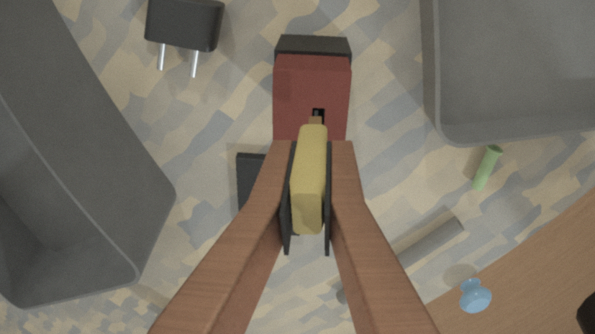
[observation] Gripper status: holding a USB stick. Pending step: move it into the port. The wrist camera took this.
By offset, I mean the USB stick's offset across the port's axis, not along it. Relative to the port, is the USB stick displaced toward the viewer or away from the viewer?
Toward the viewer

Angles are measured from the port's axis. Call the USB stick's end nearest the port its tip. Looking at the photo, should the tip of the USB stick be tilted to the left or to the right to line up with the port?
To the left.

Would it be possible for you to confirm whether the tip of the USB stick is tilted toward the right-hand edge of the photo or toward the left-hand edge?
It is tilted toward the right-hand edge.

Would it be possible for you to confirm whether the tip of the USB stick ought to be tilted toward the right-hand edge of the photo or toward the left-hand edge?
It ought to be tilted toward the left-hand edge.

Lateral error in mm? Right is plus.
-0.9 mm

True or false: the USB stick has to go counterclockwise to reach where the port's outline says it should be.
False.

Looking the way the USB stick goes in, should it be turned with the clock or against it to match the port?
With it

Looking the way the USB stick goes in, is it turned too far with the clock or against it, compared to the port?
Against it

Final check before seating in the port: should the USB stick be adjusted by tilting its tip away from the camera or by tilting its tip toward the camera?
It should be adjusted by tilting its tip 2° toward the camera.

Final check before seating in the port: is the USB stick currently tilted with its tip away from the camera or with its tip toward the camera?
It is tilted with its tip 2° away from the camera.
